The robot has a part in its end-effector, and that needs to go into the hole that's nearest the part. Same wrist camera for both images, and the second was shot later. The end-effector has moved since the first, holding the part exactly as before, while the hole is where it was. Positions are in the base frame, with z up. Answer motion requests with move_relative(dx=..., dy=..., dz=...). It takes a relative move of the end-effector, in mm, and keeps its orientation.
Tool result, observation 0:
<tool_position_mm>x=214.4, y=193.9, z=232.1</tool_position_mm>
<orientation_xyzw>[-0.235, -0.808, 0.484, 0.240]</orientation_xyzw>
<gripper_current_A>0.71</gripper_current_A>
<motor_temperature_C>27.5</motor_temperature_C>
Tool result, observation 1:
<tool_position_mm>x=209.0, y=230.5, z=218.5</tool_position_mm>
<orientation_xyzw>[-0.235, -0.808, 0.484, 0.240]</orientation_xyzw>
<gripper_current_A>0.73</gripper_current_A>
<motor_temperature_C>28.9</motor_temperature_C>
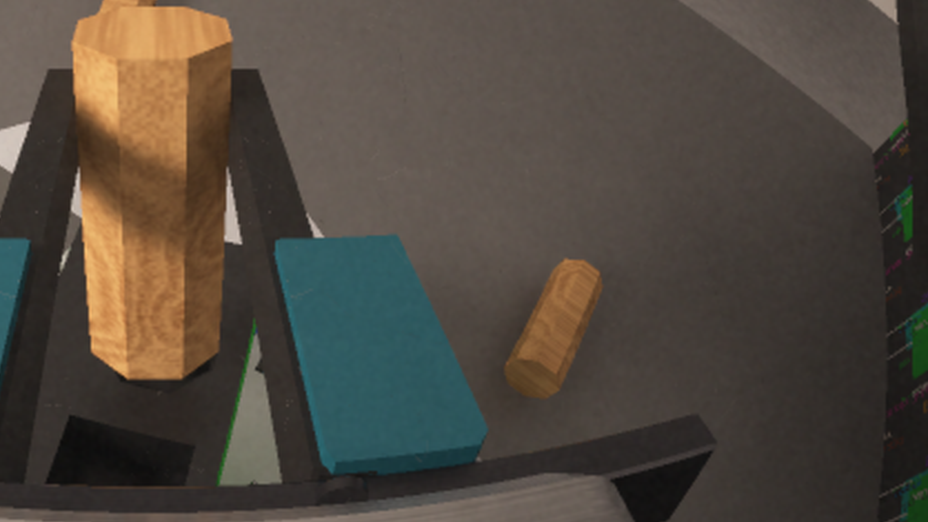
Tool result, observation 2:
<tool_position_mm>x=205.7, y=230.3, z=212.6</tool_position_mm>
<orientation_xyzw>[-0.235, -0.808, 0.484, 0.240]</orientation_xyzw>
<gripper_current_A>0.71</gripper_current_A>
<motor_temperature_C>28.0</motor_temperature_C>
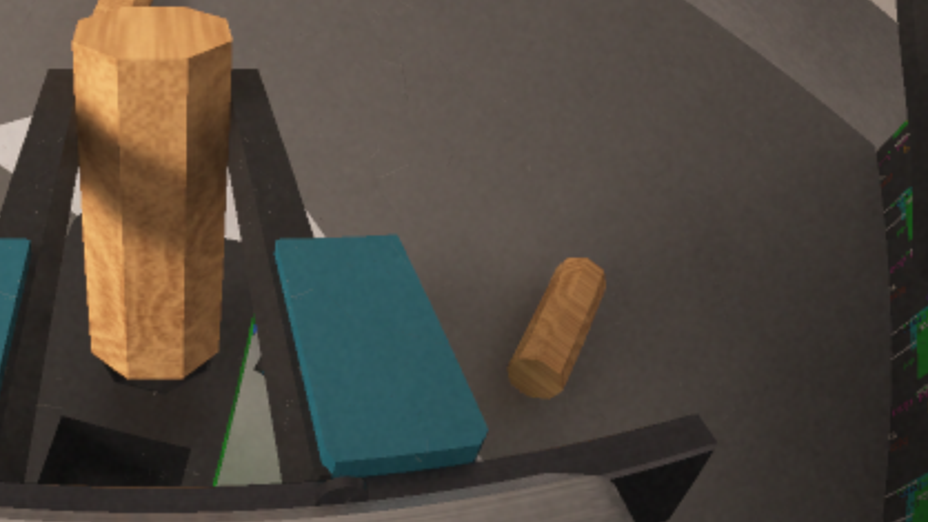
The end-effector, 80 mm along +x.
move_relative(dx=80.0, dy=0.0, dz=0.0)
